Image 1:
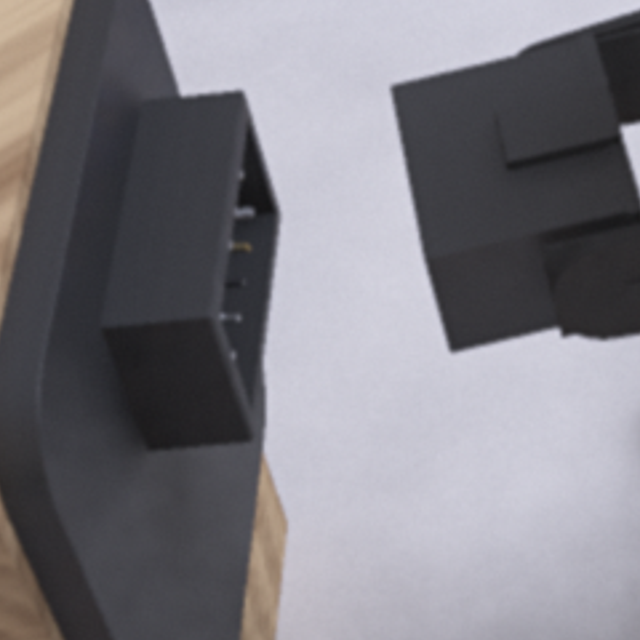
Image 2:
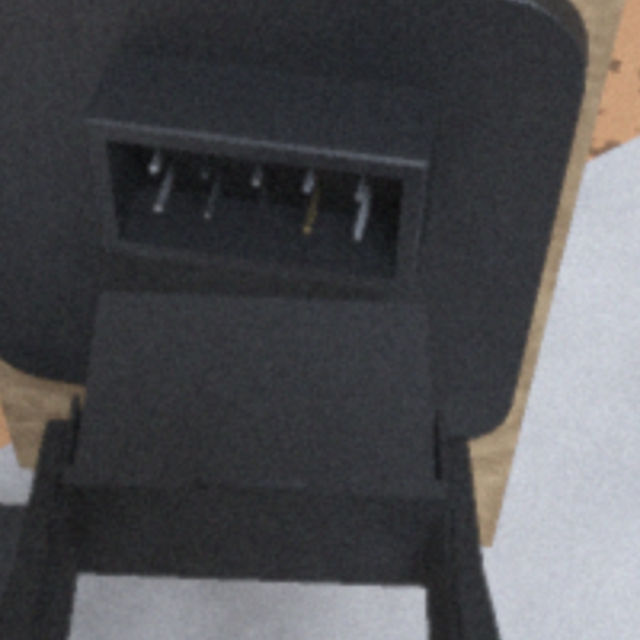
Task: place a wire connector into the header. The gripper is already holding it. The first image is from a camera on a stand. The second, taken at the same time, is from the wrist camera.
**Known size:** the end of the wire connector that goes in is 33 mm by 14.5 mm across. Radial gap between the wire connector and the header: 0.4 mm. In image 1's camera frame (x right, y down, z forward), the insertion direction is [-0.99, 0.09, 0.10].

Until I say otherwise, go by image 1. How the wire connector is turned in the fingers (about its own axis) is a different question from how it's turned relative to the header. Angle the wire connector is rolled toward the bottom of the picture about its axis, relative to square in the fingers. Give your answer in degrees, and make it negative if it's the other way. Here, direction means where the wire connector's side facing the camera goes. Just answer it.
0

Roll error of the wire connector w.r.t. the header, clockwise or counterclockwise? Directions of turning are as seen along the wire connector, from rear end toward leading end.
clockwise

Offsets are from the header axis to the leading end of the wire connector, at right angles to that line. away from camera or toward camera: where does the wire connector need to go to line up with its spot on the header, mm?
toward camera, 4.1 mm

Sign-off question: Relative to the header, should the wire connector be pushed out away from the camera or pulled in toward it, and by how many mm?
In toward the camera, 4.1 mm

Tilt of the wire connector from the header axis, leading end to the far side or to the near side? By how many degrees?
7° to the near side

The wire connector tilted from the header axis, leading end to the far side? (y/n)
no

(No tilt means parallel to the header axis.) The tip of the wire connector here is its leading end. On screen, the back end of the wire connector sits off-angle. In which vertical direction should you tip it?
Down

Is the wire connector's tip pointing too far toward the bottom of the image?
Yes

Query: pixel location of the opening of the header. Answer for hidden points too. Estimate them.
(250, 262)

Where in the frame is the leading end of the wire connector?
(418, 216)

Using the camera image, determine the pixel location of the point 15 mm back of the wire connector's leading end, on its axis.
(543, 186)

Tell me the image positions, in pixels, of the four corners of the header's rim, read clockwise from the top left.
(248, 117), (276, 213), (251, 412), (219, 316)

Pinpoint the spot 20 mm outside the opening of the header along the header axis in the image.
(420, 245)

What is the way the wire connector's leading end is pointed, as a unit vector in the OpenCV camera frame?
[-0.97, 0.23, -0.01]

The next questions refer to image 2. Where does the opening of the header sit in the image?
(253, 212)

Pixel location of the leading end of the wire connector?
(261, 344)

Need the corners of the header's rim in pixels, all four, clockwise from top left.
(104, 139), (404, 179), (394, 280), (119, 240)

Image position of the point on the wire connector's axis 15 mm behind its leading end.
(256, 455)

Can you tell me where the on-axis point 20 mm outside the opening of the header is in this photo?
(213, 339)

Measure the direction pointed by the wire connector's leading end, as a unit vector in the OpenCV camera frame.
[0.03, -0.81, 0.58]

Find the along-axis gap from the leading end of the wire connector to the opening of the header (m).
0.0195

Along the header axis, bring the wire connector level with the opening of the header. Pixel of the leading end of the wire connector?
(297, 219)

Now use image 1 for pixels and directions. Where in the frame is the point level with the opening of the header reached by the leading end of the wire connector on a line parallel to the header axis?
(254, 233)
